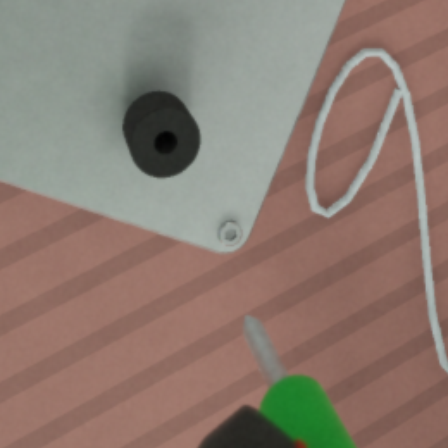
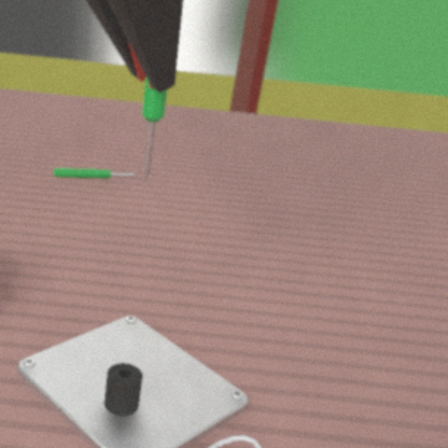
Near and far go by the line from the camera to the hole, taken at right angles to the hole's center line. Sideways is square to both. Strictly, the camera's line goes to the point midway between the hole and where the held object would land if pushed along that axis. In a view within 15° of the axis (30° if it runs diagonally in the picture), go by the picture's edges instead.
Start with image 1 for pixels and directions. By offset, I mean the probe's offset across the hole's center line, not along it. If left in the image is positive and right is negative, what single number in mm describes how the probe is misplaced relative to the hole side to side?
+0.8 mm
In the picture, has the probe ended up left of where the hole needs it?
Yes
